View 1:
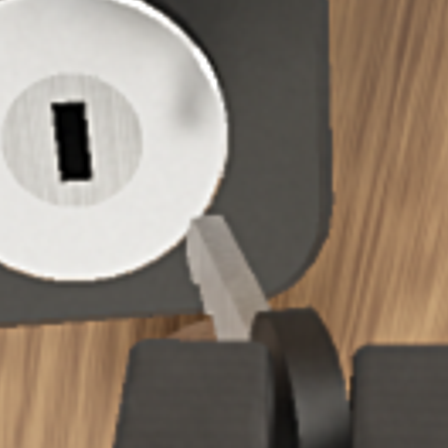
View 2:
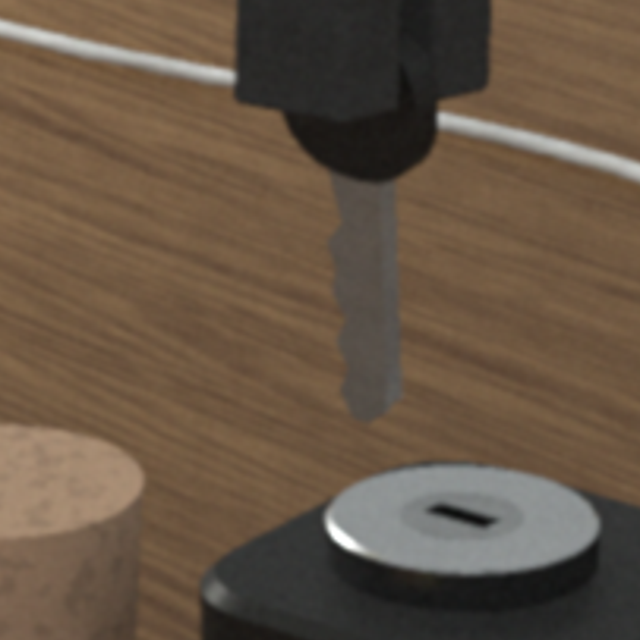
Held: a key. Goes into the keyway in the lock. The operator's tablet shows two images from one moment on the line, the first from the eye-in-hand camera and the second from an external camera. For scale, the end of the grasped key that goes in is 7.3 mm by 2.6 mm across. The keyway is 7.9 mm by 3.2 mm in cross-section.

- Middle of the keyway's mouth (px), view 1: [72, 141]
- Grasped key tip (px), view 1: [201, 243]
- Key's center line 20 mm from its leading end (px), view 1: [245, 335]
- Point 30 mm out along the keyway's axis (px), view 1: [68, 286]
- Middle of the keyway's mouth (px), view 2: [462, 515]
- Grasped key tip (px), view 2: [367, 415]
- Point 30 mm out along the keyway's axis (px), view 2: [464, 259]
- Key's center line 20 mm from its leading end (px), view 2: [362, 252]
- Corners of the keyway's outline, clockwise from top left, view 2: [423, 511], [440, 502], [501, 520], [484, 529]
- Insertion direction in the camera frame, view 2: [0.05, 0.95, 0.31]
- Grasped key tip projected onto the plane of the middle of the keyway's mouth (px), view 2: [367, 537]
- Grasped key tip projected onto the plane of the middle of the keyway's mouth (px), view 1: [194, 178]

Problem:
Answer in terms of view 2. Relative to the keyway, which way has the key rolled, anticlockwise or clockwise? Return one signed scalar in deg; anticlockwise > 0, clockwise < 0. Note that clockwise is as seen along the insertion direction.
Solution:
-3

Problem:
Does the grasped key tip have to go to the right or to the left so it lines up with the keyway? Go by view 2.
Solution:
Right

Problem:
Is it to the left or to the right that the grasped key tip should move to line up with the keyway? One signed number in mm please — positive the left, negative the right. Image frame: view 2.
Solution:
-10.1

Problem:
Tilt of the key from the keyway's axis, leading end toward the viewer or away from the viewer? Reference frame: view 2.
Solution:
Away

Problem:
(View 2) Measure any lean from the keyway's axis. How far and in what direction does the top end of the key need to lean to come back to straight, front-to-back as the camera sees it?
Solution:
8° away from the camera

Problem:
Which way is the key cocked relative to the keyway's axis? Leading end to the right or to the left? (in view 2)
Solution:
Right

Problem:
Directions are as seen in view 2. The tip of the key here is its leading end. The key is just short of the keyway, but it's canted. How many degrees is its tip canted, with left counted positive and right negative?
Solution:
-2°

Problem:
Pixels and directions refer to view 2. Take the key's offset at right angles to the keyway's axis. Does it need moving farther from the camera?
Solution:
Yes.

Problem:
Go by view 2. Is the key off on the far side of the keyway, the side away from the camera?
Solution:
No
